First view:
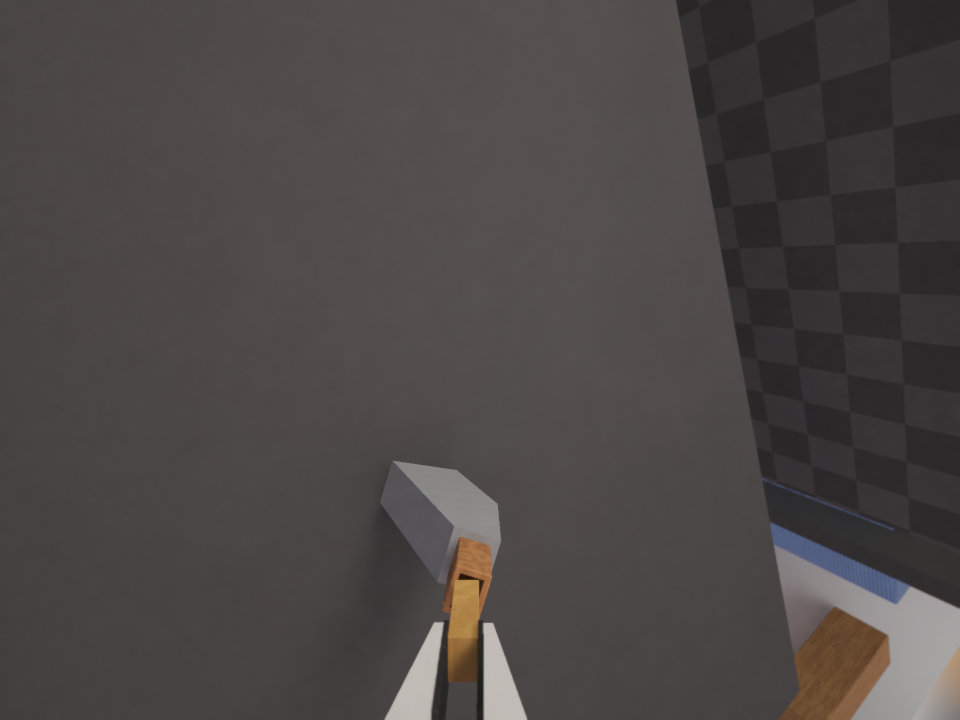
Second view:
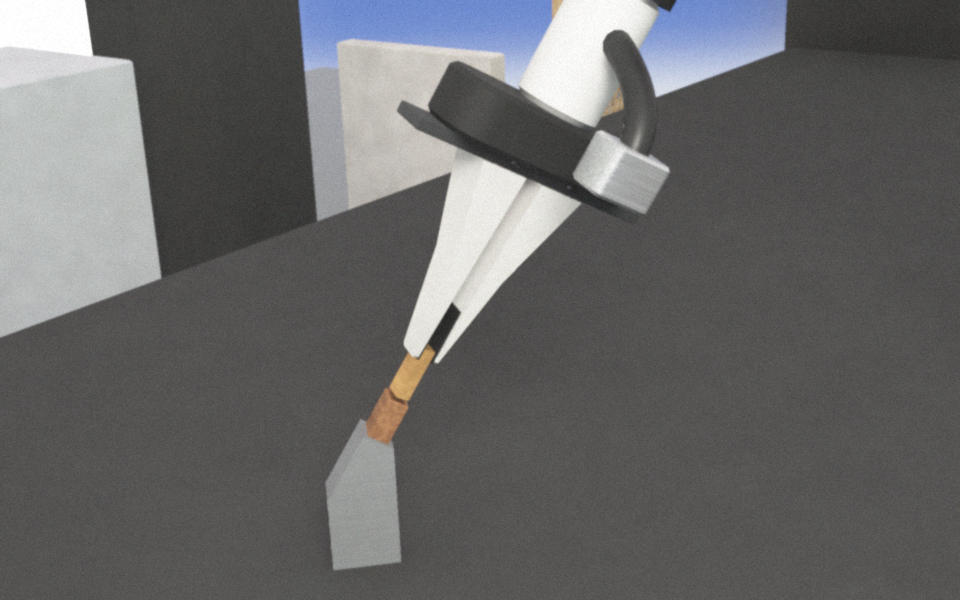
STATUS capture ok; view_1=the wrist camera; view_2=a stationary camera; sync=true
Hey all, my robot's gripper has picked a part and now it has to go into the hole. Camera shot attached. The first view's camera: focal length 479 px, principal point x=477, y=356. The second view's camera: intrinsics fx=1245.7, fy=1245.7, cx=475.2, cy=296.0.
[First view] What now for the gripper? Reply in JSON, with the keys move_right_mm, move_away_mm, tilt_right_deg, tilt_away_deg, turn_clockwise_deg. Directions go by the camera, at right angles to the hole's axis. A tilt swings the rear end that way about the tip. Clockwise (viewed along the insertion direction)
{"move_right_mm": -0.1, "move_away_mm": 0.0, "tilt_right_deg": 0, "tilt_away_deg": 0, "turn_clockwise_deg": 17}
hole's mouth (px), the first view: x=466, y=594
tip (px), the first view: x=467, y=597
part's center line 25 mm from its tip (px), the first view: x=463, y=651
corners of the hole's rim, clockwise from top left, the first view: x=460, y=572, x=484, y=580, x=473, y=615, x=449, y=607
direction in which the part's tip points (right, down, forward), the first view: [0.01, -0.01, 1.00]
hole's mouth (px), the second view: x=397, y=397
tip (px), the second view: x=398, y=393
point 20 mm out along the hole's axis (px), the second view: x=415, y=363
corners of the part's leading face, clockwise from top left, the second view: x=389, y=386, x=400, y=390, x=408, y=400, x=396, y=397
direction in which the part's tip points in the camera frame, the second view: [-0.47, 0.85, 0.23]
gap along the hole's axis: 2 mm
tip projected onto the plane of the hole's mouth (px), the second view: x=396, y=397
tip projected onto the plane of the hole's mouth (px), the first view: x=467, y=594
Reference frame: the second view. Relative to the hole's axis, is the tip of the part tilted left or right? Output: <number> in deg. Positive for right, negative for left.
0
